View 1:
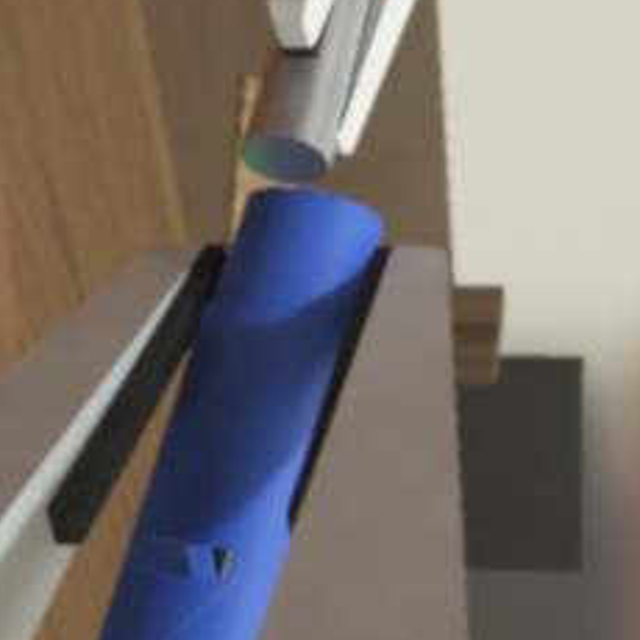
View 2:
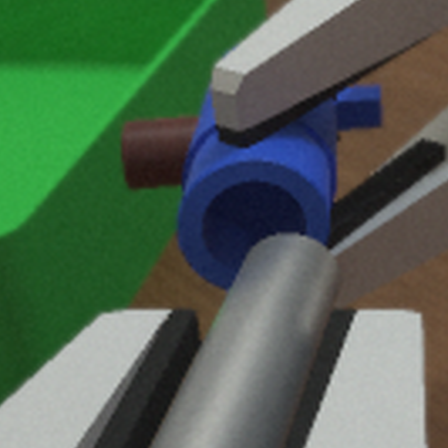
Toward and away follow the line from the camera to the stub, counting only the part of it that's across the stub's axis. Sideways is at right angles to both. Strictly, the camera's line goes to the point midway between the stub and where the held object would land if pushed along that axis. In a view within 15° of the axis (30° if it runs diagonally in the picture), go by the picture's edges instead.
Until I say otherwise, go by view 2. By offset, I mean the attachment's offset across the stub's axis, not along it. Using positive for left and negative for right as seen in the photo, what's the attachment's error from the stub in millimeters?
+5.6 mm
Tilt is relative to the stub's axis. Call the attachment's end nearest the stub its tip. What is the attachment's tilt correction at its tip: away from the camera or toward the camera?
The tip needs 11° away from the camera.
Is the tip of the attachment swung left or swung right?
It's swung right.
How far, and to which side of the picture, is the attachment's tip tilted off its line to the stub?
8° to the right
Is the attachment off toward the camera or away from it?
toward
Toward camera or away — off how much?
1.1 mm toward the camera.
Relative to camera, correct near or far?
Far
